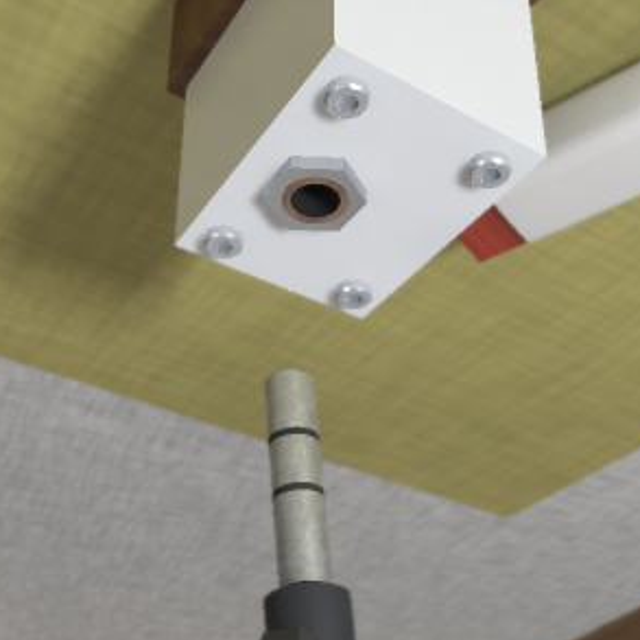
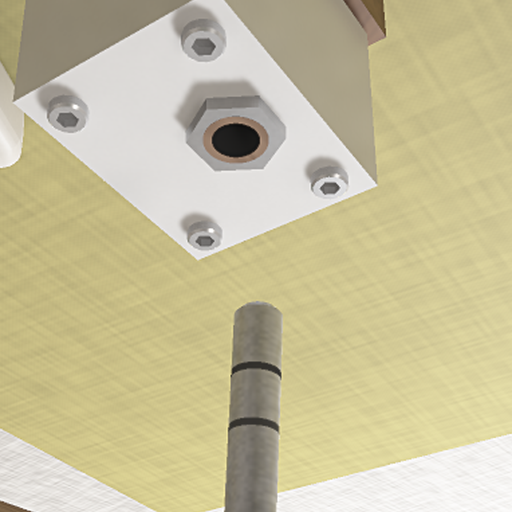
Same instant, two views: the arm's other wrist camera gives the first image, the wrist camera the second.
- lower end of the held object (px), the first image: (288, 377)
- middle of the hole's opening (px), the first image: (315, 200)
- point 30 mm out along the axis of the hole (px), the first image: (314, 382)
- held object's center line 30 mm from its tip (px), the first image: (307, 598)
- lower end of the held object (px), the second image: (258, 309)
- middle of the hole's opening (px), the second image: (235, 140)
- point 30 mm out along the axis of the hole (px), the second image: (235, 316)
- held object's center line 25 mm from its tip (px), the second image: (251, 492)
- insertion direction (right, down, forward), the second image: [0.00, -0.90, 0.43]
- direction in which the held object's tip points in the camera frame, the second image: [0.04, -0.93, 0.36]
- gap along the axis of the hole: 30.5 mm
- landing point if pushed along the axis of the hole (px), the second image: (257, 129)
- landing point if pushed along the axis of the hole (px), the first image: (291, 191)
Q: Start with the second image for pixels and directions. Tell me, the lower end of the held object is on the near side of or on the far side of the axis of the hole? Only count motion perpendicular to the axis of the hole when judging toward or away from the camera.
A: near side
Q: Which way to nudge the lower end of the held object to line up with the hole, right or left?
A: left
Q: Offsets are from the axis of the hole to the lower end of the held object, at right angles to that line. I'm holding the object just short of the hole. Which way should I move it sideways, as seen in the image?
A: Left.
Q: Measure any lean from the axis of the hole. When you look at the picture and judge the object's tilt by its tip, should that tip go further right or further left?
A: The tip should go further left.
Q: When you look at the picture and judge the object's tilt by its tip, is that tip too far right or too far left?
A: The tip is too far right.
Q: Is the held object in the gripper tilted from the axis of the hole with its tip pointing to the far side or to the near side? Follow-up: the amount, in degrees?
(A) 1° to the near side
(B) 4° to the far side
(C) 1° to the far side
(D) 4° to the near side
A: D
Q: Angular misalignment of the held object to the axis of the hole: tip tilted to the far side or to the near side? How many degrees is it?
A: near side, 4°
